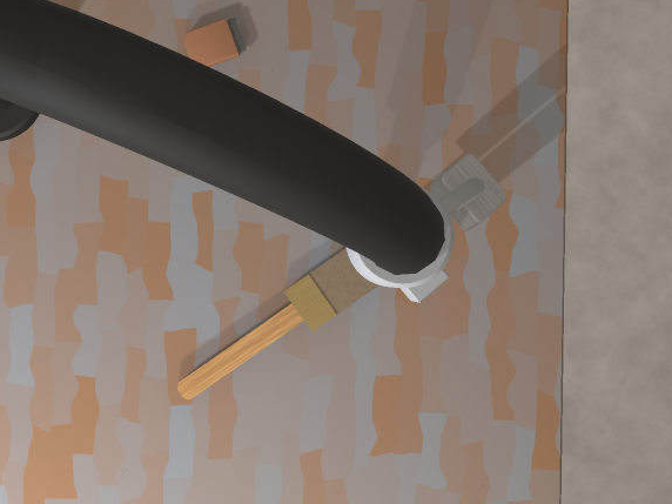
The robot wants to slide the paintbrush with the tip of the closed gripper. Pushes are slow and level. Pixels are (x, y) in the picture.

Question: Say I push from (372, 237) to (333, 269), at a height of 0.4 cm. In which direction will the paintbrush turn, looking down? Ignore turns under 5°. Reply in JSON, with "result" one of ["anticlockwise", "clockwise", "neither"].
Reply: {"result": "neither"}
